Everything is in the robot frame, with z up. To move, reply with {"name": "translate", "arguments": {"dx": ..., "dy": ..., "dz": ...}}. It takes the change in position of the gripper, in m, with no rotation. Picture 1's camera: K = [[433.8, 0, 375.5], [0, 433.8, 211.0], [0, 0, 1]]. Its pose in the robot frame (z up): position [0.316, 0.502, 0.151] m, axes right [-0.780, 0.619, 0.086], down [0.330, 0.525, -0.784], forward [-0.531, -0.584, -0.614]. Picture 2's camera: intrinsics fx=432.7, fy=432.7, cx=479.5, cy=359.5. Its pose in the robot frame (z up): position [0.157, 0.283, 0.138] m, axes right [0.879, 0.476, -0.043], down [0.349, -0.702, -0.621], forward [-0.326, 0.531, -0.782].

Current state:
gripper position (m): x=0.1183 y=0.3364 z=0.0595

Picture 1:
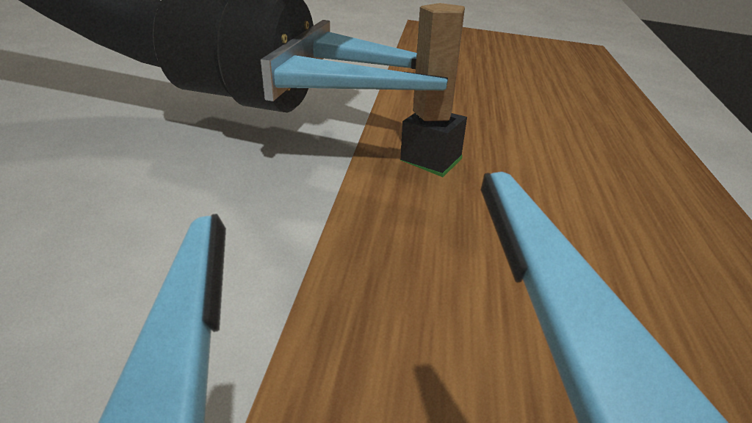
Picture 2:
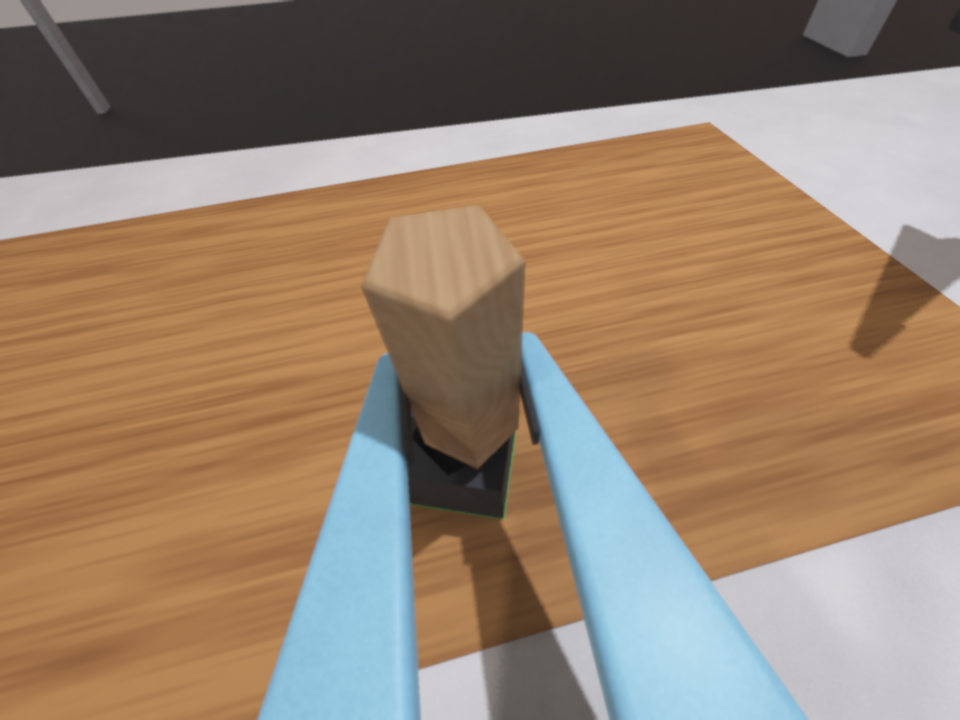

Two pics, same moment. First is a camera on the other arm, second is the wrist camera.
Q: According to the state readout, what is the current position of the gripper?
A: x=0.1183 y=0.3364 z=0.0595
